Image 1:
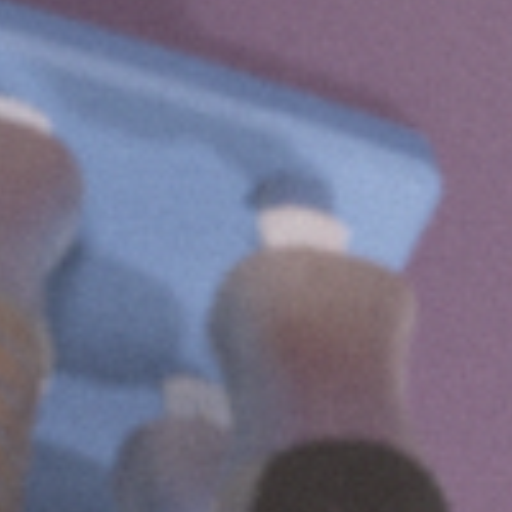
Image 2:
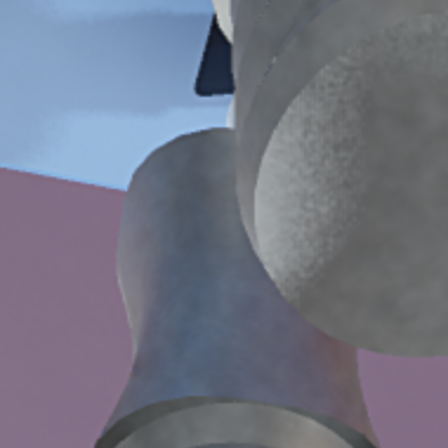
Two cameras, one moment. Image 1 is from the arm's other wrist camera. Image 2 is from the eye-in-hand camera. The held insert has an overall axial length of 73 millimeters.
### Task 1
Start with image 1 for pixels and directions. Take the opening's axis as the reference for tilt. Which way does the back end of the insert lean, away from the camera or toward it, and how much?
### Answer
Away from the camera, 4 degrees.
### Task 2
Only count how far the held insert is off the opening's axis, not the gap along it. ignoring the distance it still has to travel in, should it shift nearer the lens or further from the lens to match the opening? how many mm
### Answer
further from the lens, 2.2 mm
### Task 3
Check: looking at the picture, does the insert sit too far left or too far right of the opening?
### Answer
Too far right
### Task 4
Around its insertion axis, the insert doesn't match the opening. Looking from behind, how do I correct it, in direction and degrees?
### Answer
Clockwise by 5°
